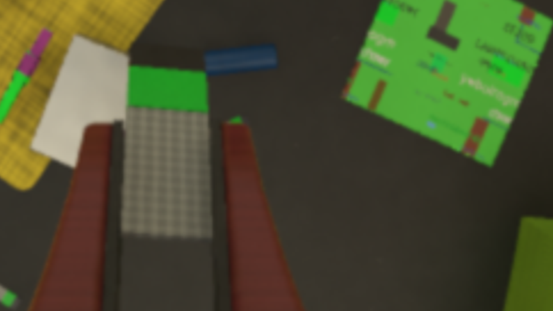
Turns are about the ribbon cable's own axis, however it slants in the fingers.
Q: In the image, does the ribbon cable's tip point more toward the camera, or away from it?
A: away
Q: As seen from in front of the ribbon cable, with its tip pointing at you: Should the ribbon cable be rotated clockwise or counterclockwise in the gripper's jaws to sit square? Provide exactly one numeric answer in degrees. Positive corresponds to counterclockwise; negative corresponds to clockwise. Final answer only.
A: -7
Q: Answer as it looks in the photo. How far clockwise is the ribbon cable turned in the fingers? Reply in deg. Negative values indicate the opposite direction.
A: 7
